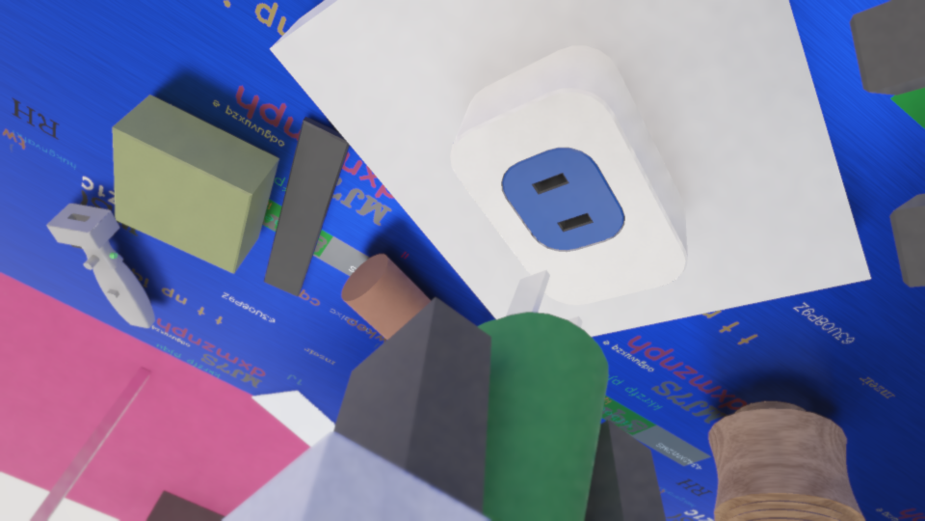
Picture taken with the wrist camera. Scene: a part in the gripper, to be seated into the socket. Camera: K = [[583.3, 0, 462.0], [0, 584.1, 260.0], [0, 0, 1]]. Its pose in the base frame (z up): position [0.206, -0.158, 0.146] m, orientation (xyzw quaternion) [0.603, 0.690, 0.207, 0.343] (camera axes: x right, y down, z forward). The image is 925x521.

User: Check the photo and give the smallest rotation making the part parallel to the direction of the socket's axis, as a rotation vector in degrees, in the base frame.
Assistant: [-6, 7, 0]

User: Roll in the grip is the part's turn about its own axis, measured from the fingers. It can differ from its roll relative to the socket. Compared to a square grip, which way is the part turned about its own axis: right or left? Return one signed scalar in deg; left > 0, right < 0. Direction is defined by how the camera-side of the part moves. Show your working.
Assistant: Across its tip, its midline runs from [539, 303] to [565, 294]
Square in the fingers, that would run from [540, 305] to [563, 292]
So it's rolled about 12° right
Final answer: -12

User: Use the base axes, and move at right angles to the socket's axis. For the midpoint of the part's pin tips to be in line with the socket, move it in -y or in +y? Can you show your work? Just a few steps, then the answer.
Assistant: Move right ≈ -1.0 mm, along [-0.04, 1.00, 0.00]
Move away from the camera ≈ -1.5 mm, along [1.00, 0.04, 0.00]
y: -1.0 × 1.0 + -1.5 × 0.04 = -1.1 mm
Final answer: -y

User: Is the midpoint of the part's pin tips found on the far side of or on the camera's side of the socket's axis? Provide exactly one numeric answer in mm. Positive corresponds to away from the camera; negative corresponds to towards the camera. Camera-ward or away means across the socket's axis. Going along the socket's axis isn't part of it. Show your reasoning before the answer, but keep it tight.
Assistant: Tip at [551, 299], socket at [562, 203]
Gap along the axis ≈ 28.7 mm
Pushed straight in, it lands at [566, 209]
Its miss has a component of 4.8 px away from the camera
Scale that way ≈ 3.29 px/mm
Offset = 4.8 / 3.29 = 1.5 mm
Final answer: 1.5

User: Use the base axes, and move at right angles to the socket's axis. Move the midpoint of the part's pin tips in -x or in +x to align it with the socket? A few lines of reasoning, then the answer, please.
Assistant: Move right ≈ -1.0 mm, along [-0.04, 1.00, 0.00]
Move away from the camera ≈ -1.5 mm, along [1.00, 0.04, 0.00]
x: -1.0 × -0.04 + -1.5 × 1.0 = -1.5 mm
Final answer: -x

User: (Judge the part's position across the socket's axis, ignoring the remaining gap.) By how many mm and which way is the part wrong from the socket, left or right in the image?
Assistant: 1.0 mm right

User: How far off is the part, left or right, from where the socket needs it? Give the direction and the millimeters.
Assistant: 1.0 mm right

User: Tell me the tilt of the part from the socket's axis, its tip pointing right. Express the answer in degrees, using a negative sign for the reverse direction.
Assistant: 5

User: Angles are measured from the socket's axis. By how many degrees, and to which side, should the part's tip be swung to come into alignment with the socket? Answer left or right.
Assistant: 5 degrees, left

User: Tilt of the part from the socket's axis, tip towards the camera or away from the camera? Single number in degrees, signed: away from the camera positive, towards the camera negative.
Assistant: 8

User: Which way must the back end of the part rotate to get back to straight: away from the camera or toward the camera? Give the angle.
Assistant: Away from the camera, 8°

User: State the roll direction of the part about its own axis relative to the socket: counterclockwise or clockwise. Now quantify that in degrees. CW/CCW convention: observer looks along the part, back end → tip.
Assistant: Counterclockwise, 5°

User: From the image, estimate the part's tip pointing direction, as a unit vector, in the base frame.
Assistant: [0.13, 0.10, -0.99]

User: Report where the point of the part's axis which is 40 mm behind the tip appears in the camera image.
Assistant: [499, 466]

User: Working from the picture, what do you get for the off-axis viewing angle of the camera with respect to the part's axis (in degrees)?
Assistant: 42°

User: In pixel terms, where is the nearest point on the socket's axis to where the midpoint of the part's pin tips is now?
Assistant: [547, 293]
